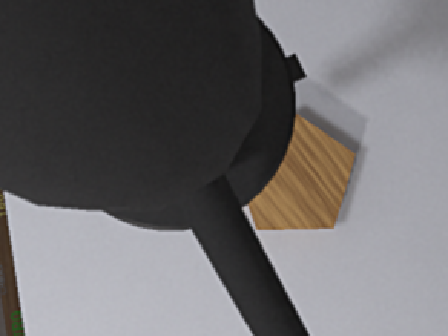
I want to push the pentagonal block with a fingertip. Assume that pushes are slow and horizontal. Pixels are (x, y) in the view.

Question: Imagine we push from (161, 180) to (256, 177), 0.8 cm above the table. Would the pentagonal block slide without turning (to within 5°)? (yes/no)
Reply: yes
